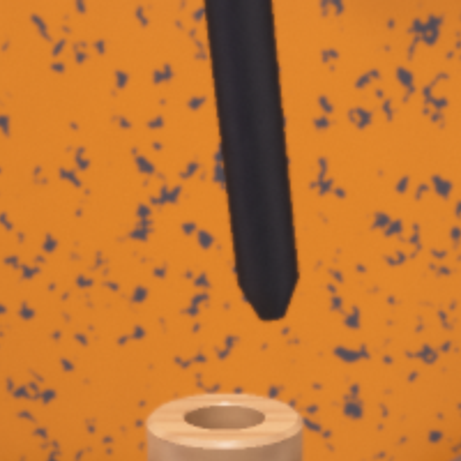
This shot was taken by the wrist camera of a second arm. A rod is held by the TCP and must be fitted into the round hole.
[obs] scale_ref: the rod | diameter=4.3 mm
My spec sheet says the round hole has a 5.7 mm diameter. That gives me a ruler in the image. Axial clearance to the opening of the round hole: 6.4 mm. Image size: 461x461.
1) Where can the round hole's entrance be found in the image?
(224,416)
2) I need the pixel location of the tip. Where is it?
(272,317)
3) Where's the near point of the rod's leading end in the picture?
(272,320)
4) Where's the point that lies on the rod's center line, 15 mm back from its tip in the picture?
(247,90)
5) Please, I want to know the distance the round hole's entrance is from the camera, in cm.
8.8 cm
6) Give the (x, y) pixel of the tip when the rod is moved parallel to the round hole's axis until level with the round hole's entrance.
(271,405)
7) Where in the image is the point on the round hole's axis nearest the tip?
(224,326)
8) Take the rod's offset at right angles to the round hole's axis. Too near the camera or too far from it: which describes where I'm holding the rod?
Too far from it.
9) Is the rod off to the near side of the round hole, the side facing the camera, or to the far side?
far
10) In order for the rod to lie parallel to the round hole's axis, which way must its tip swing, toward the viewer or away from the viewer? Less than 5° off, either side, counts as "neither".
neither
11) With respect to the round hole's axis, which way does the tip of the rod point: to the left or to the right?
Right
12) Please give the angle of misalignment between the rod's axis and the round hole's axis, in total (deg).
7
